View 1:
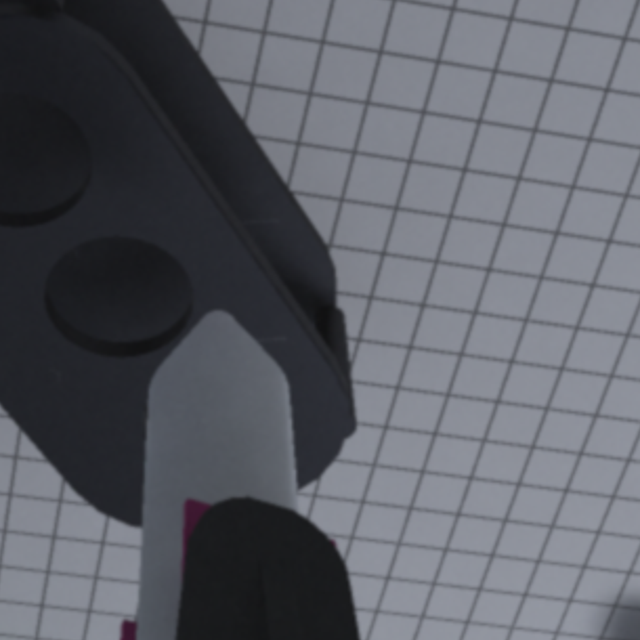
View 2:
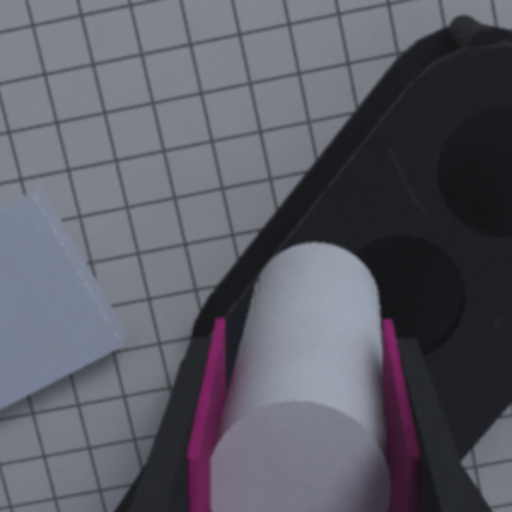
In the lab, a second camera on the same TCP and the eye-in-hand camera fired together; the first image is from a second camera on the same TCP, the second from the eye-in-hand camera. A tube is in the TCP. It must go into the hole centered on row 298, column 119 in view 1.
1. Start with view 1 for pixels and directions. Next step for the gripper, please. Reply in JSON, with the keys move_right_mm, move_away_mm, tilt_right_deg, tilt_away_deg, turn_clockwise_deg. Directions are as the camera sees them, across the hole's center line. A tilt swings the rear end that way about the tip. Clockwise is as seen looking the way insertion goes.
{"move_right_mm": -12.8, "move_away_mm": 9.1, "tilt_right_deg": -1, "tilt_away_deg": 2, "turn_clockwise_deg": 0}
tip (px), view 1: (217, 324)
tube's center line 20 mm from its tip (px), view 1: (219, 428)
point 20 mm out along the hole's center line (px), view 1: (109, 395)
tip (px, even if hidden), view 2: (319, 270)
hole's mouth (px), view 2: (400, 298)
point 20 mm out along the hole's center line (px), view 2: (411, 343)
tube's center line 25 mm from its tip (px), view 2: (313, 331)
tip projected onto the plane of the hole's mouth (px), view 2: (317, 239)
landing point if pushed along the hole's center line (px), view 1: (218, 247)
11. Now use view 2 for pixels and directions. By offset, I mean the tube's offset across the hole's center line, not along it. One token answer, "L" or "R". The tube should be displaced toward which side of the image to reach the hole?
R
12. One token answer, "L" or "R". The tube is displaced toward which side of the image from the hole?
L
